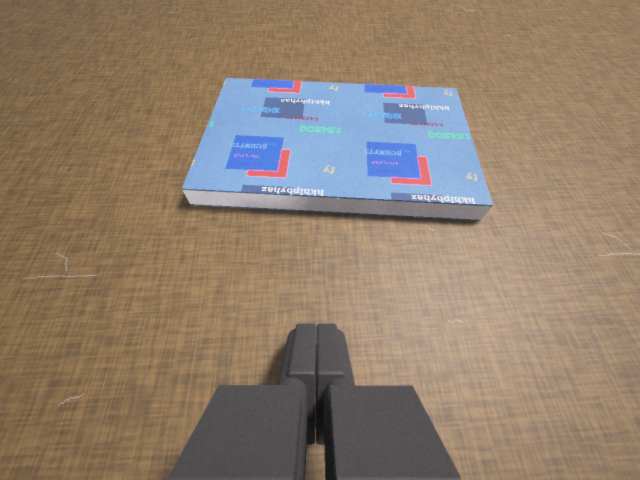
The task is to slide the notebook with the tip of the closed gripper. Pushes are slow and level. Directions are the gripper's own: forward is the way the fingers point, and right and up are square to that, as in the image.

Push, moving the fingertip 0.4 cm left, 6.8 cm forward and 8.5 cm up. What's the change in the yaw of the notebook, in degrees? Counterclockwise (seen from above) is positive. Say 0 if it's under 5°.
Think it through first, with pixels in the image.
The push goes from (316, 350) to (310, 148).
In the image, it goes mostly up.
The center of mass is at (337, 140).
The push's line passes left of the center of mass.
Pushing up, left of the center of mass, turns it clockwise.
Answer: -10
